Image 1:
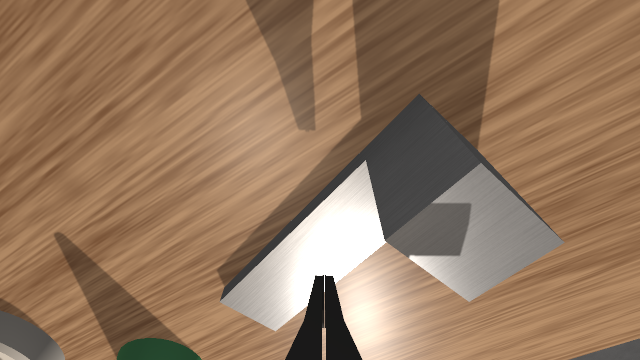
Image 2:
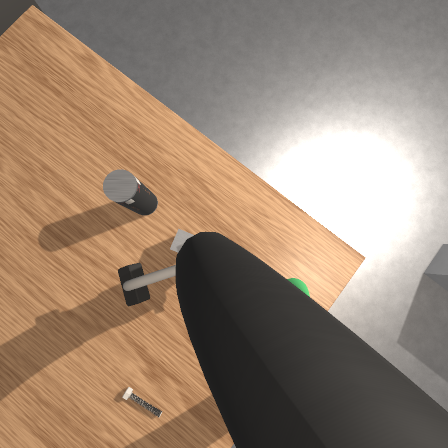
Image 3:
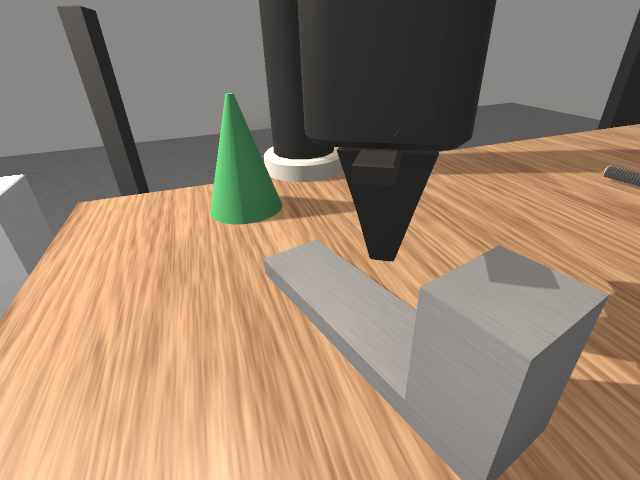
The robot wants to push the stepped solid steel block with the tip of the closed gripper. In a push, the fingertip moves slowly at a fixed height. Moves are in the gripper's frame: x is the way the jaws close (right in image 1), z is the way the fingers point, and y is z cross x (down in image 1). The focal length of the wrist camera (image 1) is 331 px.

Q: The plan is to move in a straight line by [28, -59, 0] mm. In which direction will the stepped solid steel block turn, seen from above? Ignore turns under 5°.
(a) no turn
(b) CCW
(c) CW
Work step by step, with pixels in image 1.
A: The push goes from [324, 283] to [409, 156].
In image 1, it goes mostly up.
The center of mass is at [381, 216]. Projected to the push's height, it's at [389, 247].
The push's line passes left of the center of mass.
Pushing up, left of the center of mass, turns it clockwise.
Answer: c

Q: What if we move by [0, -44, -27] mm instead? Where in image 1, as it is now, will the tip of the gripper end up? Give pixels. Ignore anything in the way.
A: [324, 246]

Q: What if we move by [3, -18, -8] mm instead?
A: [332, 266]

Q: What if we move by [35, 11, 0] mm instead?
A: [404, 302]

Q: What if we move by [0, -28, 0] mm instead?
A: [324, 230]
